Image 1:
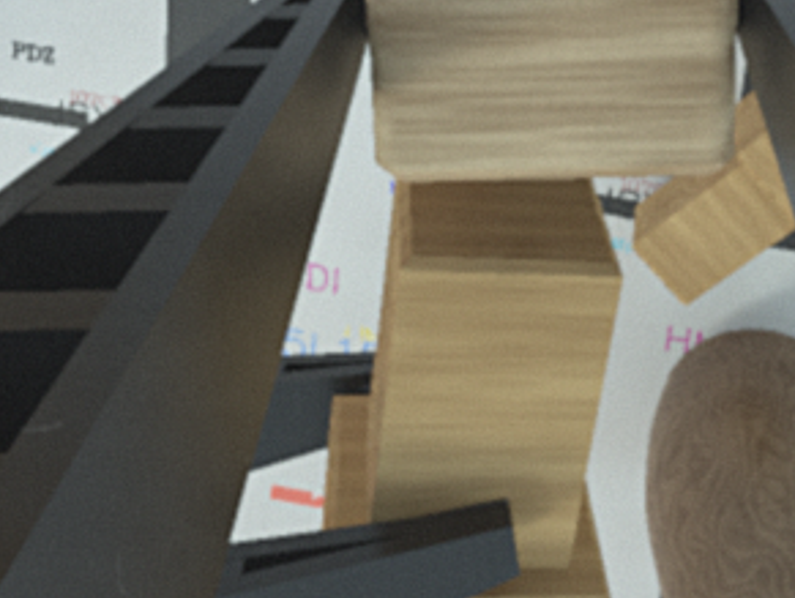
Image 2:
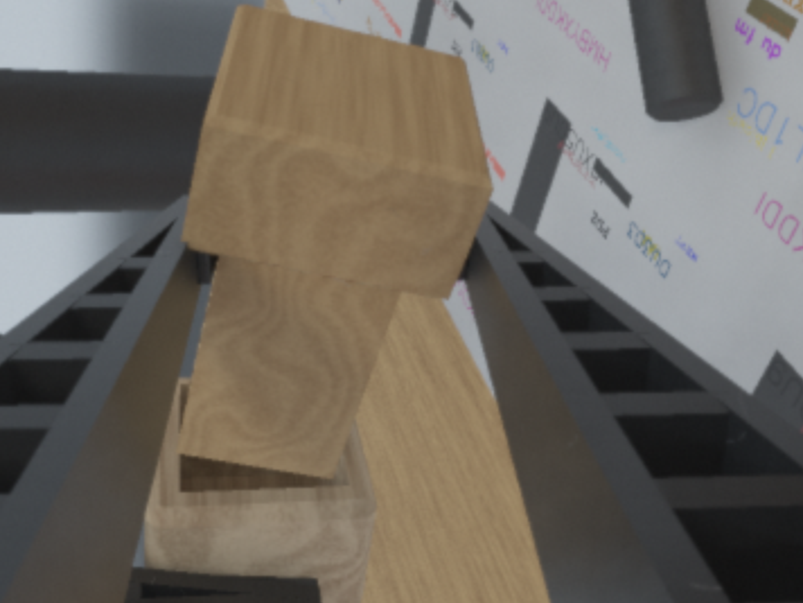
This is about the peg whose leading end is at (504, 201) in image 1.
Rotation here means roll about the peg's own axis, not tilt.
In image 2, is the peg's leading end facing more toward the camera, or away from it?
away

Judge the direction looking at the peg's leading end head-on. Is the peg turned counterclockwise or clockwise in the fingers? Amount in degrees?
1.8° counterclockwise
